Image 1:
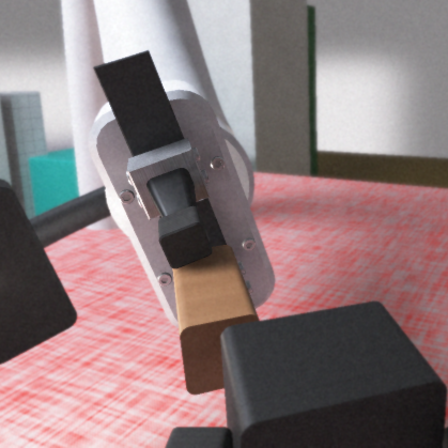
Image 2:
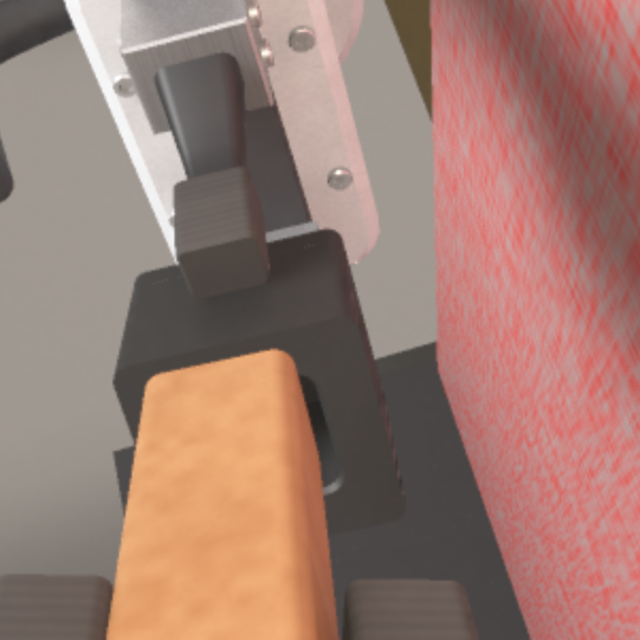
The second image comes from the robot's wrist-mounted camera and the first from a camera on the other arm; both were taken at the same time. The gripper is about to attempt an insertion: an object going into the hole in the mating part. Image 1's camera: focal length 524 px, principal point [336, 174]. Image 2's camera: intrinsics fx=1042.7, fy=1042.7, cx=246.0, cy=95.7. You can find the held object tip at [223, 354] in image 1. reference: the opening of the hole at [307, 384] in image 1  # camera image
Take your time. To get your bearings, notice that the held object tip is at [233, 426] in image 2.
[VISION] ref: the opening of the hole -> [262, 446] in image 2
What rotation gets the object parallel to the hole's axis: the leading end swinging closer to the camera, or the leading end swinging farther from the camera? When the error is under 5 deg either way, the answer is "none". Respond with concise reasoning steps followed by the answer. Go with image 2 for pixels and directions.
Leading end at [233, 426]
20 mm back along its center line: [231, 556]
If it were straight, that would be at [229, 560]
The difference has a component of 3.7 px closer to the camera
At about 8.73 px/mm, that's 3.7 / 8.73 = 0.4 mm
Its back end leans asin(0.4 / 20) = 1° that way, so its leading end points farther from the camera
So: none
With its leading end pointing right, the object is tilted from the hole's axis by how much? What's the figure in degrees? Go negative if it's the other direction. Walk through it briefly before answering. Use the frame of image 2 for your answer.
Leading end at [233, 426]
20 mm back along its center line: [231, 556]
If it were straight, that would be at [229, 560]
The difference has a component of 2.0 px right
At about 10.83 px/mm, that's 2.0 / 10.83 = 0.2 mm
Its back end leans asin(0.2 / 20) = 1° that way, so its leading end points left
So: -1
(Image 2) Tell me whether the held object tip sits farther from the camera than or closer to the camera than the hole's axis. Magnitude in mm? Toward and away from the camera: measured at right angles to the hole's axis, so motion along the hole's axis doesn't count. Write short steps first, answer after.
Image 2: leading end at [233, 426], hole at [262, 446]
Image 1: leading end at [223, 354], hole at [307, 384]
Let g be the gap along the axis, d the offset away from image 2's camera, and s the offset to the right in image 2
s ≈ -3.5 mm
In image 2 it looks -2.1 mm out along the axis: 0.6 g + 0.8 d + 0.02 s = -2.1
In image 1 it looks -14.0 mm across the axis (right is positive): 1.0 d - 0.03 s = -14.0
Solving: g = 15.4 mm, d = -14.1 mm
So: Closer, 14.1 mm
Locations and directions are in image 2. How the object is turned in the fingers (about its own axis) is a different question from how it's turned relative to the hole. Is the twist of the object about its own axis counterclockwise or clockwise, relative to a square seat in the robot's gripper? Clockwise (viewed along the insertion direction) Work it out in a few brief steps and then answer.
Across its leading end, its midline runs from [160, 441] to [307, 410]
Square in the fingers, that would run from [157, 425] to [308, 427]
So it's rolled about 15° counterclockwise
So: Counterclockwise
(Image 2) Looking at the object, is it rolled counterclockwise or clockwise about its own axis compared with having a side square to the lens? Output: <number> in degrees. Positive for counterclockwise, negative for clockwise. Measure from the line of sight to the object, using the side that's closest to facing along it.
+15
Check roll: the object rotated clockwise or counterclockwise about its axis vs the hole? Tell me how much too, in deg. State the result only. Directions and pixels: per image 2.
Clockwise, 1 deg
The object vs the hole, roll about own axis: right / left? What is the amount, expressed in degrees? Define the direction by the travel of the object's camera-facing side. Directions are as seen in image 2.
Right, 1 deg
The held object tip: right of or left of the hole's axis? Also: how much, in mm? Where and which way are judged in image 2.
Left, 3.5 mm
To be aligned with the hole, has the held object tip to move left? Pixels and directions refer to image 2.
No
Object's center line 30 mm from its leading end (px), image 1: [208, 290]
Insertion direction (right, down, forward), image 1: [0.31, 0.27, -0.91]
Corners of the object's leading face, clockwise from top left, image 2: [140, 378], [290, 345], [323, 473], [179, 502]
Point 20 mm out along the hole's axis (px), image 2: [264, 561]
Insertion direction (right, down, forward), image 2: [0.01, -0.32, 0.95]
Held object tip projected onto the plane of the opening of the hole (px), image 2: [235, 350]
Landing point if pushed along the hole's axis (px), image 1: [232, 402]
